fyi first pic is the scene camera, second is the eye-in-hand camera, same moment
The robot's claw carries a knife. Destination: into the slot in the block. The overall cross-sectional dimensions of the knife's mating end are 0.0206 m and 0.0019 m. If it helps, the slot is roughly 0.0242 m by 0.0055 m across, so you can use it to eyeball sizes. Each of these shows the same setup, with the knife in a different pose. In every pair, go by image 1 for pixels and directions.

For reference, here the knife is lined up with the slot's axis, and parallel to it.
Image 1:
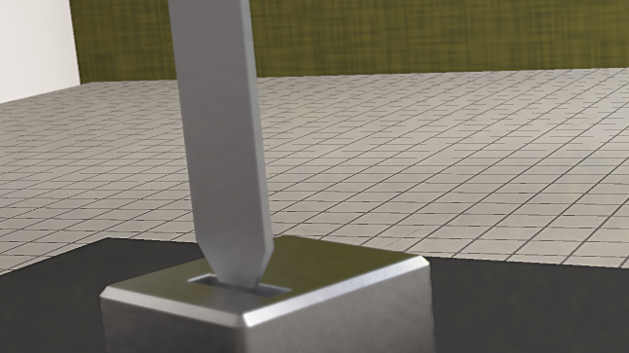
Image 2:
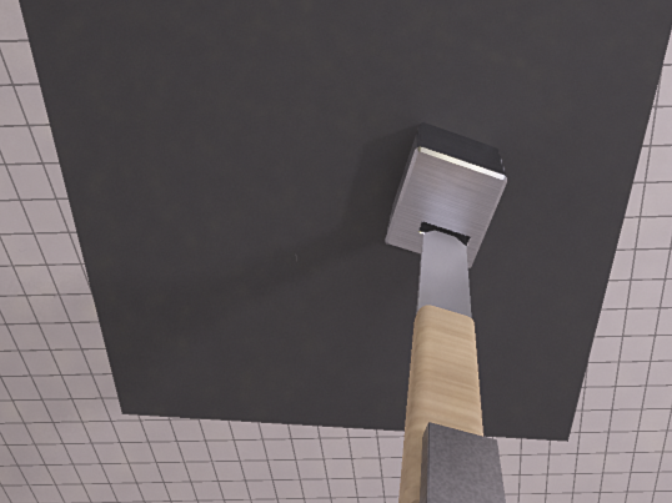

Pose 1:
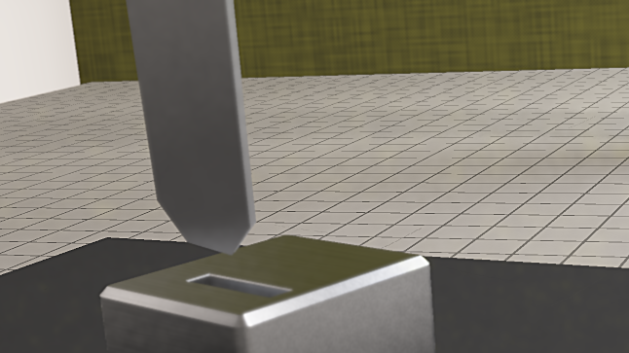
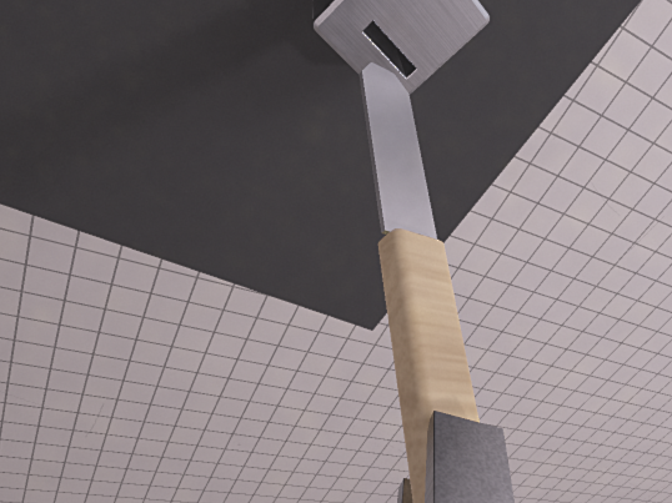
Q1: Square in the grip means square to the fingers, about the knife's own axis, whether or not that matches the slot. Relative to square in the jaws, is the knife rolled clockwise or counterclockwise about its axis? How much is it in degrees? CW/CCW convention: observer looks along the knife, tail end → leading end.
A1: 12° clockwise
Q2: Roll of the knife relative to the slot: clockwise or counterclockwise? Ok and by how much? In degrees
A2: 14° counterclockwise
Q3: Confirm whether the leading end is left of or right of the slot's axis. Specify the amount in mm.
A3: 4 mm left
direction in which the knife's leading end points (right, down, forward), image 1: [0.02, 0.81, 0.58]
